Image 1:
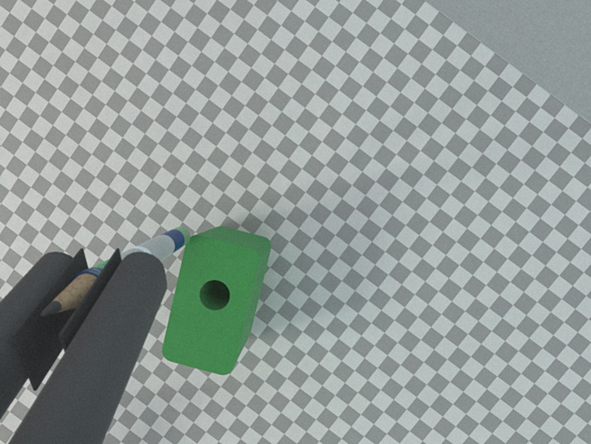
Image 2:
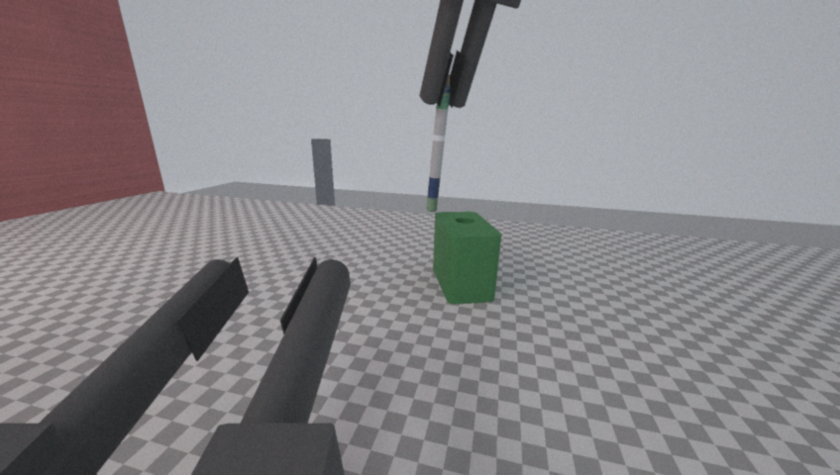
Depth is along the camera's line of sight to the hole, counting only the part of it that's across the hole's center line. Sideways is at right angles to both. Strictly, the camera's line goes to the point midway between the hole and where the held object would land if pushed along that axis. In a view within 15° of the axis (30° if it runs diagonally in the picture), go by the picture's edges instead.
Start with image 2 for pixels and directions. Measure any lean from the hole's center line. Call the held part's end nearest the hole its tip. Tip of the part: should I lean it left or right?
Right.
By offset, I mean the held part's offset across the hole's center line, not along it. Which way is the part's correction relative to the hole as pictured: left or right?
Right
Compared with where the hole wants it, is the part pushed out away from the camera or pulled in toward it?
Pushed out
